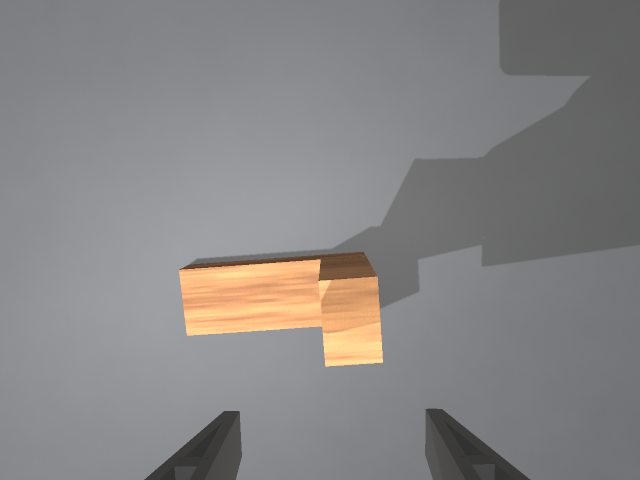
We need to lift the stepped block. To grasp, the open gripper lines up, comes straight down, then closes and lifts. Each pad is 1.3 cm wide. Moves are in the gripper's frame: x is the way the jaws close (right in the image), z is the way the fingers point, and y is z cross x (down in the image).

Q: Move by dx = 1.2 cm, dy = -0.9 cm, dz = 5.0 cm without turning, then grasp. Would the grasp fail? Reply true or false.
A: true

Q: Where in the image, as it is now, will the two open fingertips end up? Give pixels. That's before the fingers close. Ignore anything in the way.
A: (297, 335) and (425, 333)

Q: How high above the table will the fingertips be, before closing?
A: 7.6 cm

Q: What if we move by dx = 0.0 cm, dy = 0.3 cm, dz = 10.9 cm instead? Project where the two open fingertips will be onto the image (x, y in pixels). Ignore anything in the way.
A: (283, 317) and (376, 315)

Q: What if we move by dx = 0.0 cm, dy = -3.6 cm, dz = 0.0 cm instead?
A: (234, 306) and (426, 303)
